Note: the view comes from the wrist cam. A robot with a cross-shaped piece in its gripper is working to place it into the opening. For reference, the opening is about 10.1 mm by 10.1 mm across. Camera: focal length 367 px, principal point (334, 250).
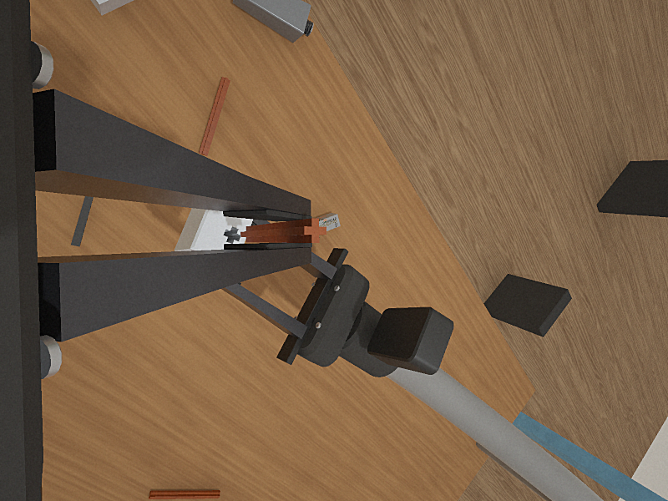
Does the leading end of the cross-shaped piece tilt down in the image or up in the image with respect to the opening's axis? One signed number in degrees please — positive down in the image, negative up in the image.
-2

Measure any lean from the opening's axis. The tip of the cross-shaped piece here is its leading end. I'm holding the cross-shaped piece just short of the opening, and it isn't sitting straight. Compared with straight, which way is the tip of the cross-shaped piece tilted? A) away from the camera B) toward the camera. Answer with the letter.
A

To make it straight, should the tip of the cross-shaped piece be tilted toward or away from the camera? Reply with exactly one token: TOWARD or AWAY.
TOWARD

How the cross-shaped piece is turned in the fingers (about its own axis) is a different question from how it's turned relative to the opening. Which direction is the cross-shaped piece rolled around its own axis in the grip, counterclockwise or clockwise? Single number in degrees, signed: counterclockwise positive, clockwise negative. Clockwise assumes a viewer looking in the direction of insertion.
0

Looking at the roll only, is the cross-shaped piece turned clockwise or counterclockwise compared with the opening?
Counterclockwise

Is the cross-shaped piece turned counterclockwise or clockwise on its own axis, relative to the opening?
Counterclockwise

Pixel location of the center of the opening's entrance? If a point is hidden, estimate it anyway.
(232, 235)

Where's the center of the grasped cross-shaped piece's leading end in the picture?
(248, 234)

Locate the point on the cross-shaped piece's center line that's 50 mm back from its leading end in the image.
(281, 232)

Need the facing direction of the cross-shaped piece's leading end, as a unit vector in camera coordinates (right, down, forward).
[-0.49, -0.02, 0.87]

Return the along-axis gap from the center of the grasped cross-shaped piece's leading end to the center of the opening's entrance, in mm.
24.3 mm

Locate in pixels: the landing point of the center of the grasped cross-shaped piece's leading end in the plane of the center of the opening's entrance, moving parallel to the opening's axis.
(235, 236)

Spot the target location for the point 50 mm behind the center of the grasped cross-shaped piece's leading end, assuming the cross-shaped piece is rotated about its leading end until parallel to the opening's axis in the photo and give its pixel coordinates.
(285, 227)
